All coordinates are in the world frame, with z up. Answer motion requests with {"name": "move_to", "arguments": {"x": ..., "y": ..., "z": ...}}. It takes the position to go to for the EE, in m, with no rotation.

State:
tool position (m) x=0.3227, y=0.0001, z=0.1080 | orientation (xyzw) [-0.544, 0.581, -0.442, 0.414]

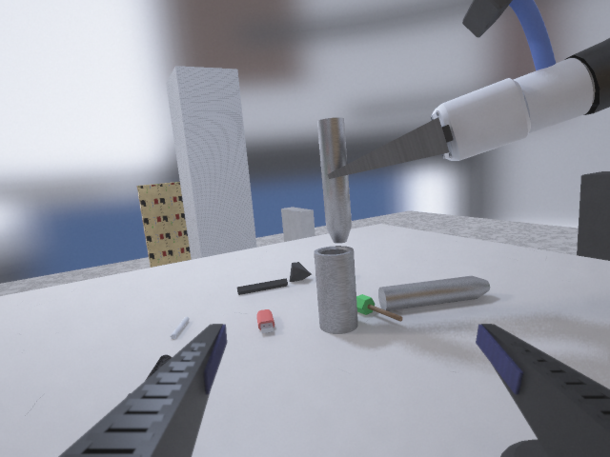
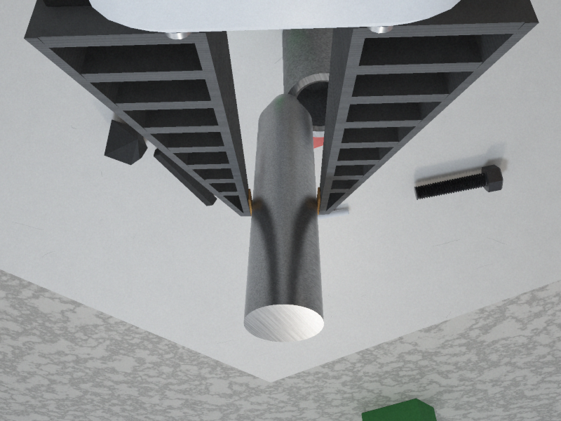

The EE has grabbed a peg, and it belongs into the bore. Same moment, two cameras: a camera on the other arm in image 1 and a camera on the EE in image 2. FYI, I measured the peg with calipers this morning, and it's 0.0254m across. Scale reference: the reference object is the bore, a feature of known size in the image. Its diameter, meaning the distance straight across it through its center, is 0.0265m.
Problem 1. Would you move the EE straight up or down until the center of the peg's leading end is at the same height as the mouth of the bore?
{"name": "move_to", "arguments": {"x": 0.3227, "y": 0.0001, "z": 0.1040}}

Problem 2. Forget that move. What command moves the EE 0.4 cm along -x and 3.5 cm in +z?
{"name": "move_to", "arguments": {"x": 0.3187, "y": 0.0001, "z": 0.1430}}
